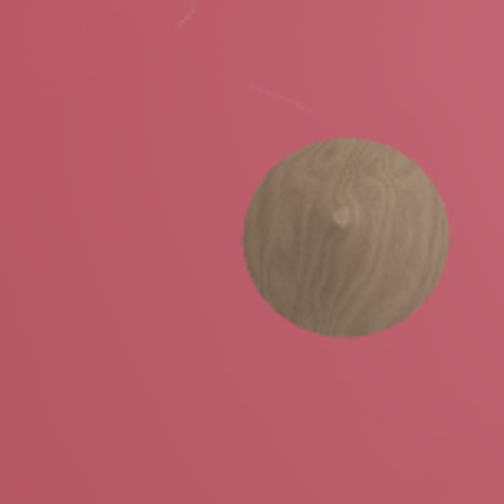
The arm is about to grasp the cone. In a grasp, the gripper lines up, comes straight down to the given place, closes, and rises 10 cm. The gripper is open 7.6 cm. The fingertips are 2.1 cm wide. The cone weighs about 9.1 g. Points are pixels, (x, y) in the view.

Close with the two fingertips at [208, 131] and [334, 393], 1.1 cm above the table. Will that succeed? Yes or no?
No
